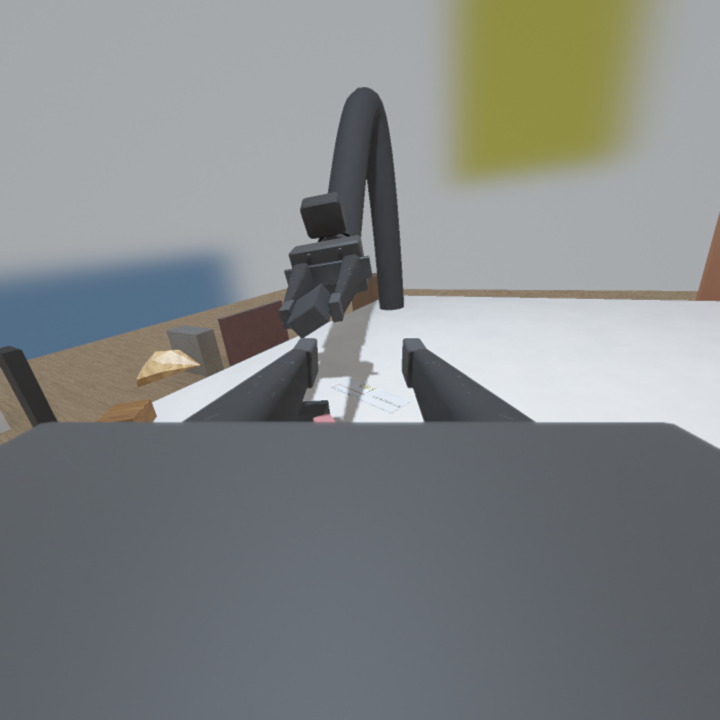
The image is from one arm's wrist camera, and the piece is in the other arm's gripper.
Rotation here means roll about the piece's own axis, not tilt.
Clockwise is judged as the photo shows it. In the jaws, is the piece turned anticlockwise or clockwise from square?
anticlockwise
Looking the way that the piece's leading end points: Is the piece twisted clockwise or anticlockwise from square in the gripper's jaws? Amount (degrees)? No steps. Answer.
25 deg clockwise
